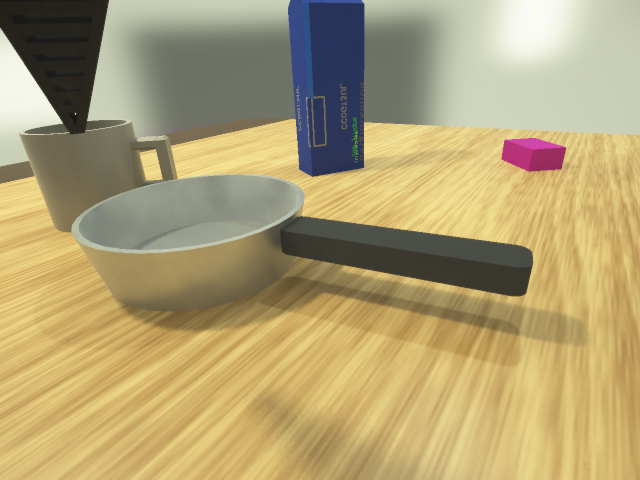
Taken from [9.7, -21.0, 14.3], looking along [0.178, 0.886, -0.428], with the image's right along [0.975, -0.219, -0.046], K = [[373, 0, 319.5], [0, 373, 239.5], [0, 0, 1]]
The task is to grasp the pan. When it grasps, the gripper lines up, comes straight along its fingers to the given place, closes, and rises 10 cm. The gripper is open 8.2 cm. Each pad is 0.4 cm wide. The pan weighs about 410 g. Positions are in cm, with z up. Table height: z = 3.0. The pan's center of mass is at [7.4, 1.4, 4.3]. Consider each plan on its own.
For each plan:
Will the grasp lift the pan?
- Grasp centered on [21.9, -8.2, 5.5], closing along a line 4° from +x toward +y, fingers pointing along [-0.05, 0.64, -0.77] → No.
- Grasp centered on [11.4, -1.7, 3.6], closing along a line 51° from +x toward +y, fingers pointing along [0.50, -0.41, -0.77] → No.
